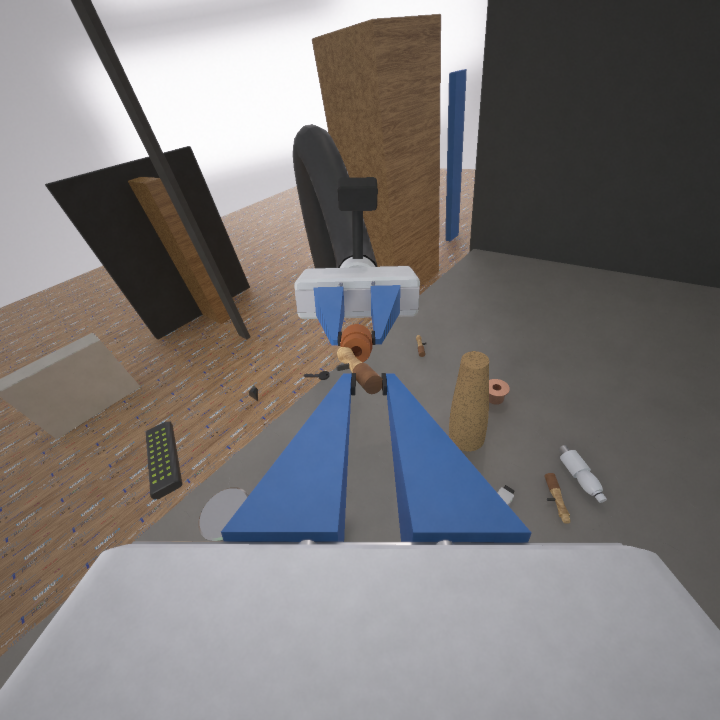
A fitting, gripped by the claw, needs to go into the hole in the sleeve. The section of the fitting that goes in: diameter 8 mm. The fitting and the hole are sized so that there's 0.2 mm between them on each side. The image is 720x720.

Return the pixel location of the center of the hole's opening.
(356, 351)
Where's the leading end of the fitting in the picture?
(341, 351)
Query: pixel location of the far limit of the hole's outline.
(355, 356)
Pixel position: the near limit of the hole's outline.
(356, 346)
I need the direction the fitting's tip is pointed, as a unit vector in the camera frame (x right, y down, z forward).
[-0.38, -0.37, 0.85]
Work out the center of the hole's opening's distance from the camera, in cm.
22.8 cm
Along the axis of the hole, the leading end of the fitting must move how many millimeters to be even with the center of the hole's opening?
1.4 mm
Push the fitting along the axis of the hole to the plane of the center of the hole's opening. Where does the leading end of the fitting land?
(341, 350)
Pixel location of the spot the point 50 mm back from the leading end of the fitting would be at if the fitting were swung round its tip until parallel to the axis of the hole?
(337, 388)
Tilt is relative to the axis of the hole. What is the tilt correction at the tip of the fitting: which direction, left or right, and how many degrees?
Right, 22.1°
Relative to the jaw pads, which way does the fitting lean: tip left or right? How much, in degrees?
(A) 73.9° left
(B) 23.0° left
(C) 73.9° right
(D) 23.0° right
B
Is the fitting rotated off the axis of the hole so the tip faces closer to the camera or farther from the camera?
Farther
